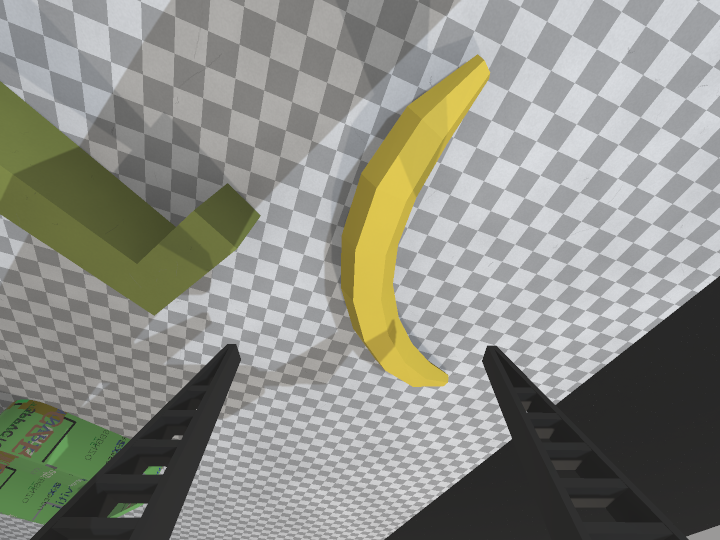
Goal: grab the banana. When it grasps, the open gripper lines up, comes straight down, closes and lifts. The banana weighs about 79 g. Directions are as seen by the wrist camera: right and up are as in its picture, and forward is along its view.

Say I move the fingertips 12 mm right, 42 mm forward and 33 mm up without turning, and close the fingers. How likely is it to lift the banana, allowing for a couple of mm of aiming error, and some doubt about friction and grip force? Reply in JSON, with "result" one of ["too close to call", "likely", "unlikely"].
{"result": "likely"}
